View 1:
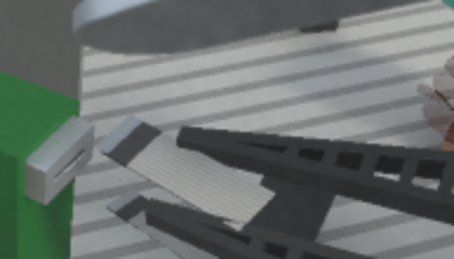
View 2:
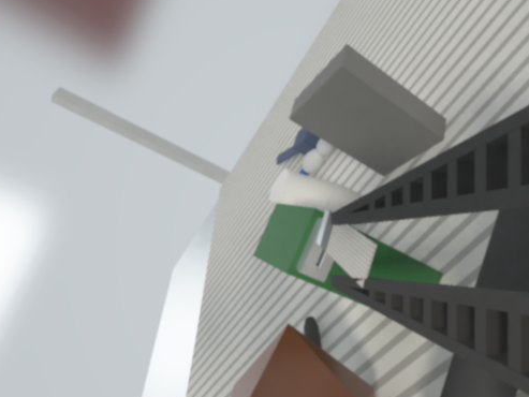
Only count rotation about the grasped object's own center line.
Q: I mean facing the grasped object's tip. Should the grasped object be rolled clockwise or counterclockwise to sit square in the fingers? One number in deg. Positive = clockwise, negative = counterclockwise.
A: 9.8
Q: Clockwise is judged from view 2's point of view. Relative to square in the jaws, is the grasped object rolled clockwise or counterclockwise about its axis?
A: clockwise
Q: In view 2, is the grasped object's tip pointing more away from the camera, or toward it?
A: away
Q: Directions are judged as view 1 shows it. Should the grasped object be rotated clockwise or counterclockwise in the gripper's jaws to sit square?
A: counterclockwise
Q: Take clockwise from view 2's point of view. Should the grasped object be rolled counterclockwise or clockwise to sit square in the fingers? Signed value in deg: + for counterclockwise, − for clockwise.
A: 9.8
